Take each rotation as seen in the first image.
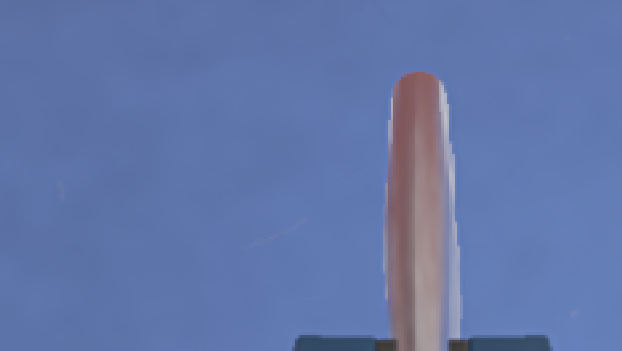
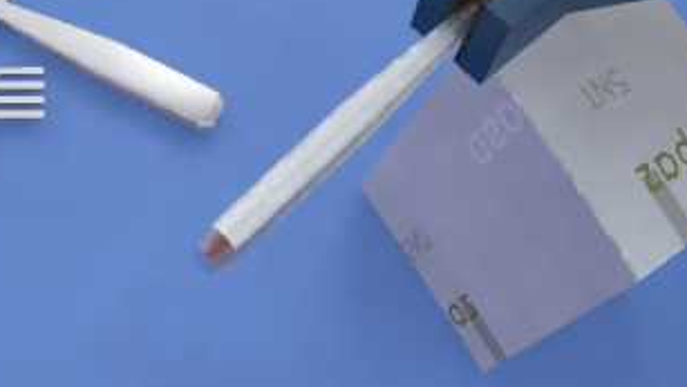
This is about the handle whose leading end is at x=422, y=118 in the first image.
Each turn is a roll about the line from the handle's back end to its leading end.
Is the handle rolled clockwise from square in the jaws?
no
